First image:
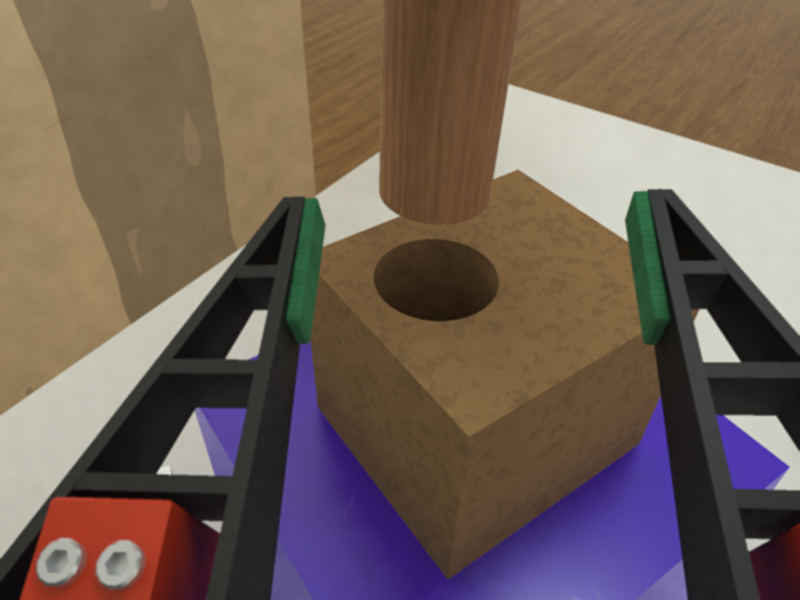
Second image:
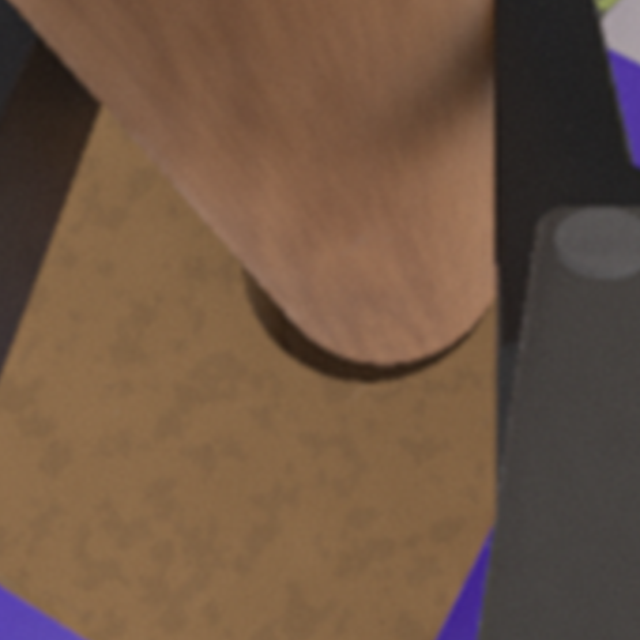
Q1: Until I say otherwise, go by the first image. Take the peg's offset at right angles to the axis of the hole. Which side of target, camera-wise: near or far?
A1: Far.
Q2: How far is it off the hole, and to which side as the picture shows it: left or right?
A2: 2 mm to the left
